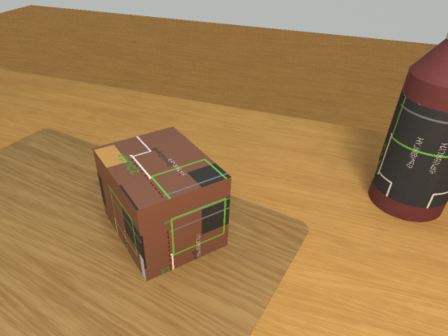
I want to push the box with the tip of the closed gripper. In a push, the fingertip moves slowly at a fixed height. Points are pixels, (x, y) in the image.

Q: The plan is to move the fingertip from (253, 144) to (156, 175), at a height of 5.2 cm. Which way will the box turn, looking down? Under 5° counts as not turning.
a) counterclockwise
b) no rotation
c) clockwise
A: b

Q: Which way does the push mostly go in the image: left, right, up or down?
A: left
